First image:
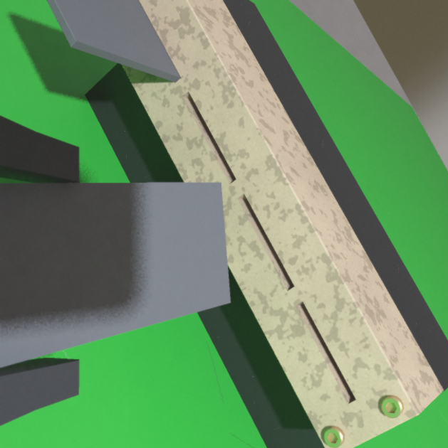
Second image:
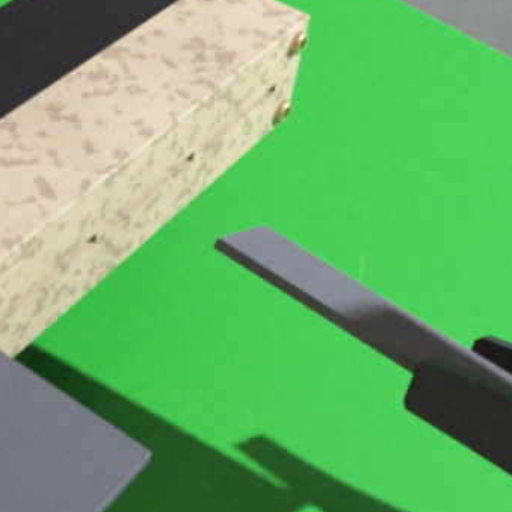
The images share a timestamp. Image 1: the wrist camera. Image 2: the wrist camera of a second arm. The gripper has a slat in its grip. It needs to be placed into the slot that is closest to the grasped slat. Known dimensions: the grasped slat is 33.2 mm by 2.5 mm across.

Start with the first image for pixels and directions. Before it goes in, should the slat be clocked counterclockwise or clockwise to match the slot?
counterclockwise
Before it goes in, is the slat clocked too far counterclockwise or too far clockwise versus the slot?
clockwise
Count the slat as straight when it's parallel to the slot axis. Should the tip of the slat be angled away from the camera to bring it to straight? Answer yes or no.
yes
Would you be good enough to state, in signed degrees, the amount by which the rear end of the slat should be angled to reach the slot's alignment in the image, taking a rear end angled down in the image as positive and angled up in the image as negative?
-4°
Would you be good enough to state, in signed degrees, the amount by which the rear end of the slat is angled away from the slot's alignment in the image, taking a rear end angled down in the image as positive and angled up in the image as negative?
+4°
